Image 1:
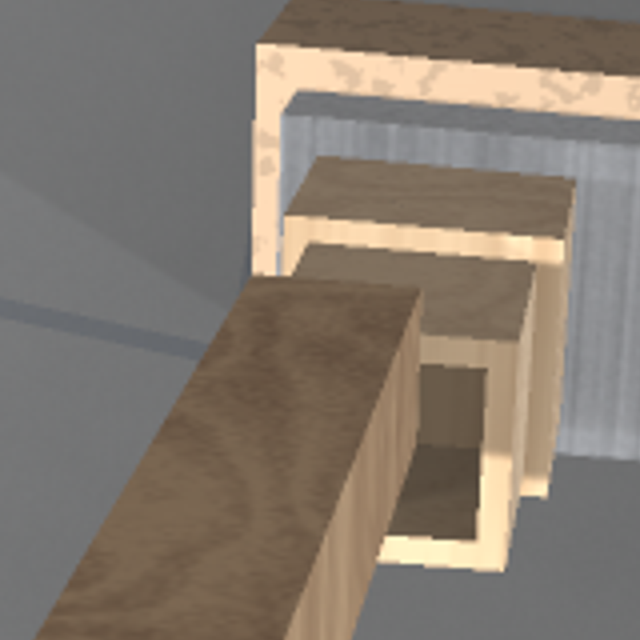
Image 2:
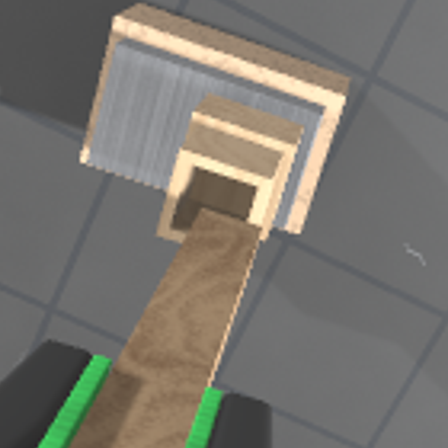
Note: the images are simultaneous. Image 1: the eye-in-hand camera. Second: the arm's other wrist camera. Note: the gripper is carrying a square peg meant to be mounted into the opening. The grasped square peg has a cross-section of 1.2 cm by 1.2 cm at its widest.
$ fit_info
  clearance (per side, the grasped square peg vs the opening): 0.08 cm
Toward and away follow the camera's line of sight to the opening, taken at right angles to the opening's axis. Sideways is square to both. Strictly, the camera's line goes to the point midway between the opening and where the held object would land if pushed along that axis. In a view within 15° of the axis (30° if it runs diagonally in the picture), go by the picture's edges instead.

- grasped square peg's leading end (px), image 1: x=335, y=360
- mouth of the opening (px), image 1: x=388, y=448
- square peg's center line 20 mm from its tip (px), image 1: x=289, y=462
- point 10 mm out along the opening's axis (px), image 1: x=370, y=500
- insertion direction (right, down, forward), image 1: [-0.02, -0.37, 0.93]
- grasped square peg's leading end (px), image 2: x=224, y=245
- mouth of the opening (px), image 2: x=213, y=207
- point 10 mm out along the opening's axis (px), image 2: x=203, y=225
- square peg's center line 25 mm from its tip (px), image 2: x=201, y=297
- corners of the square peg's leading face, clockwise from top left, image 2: x=201, y=207, x=263, y=227, x=246, y=282, x=186, y=263
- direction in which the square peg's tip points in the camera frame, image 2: [-0.01, -0.38, 0.93]
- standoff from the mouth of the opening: 0.2 mm
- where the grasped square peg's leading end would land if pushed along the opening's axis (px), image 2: x=224, y=245
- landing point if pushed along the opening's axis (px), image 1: x=335, y=359
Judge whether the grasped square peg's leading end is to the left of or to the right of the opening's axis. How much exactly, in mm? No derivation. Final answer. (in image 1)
left, 5.8 mm
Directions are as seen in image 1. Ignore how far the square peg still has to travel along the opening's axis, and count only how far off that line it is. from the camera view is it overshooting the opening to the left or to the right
to the left
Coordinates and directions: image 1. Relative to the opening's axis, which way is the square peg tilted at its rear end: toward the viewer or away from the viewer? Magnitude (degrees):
0 deg
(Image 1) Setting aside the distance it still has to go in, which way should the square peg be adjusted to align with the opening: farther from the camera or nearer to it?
Farther
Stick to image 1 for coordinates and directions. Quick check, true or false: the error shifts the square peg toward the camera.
True
